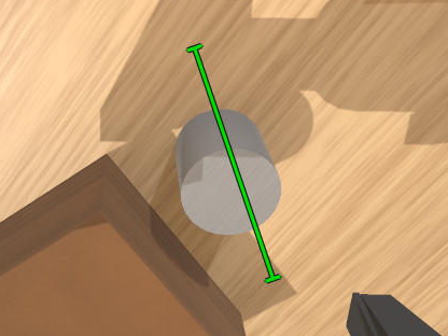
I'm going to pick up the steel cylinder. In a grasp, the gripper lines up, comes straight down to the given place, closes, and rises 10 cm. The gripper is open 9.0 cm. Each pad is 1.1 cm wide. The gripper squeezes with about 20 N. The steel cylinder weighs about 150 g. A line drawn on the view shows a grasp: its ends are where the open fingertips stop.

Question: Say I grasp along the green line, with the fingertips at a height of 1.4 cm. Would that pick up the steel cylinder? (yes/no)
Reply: yes
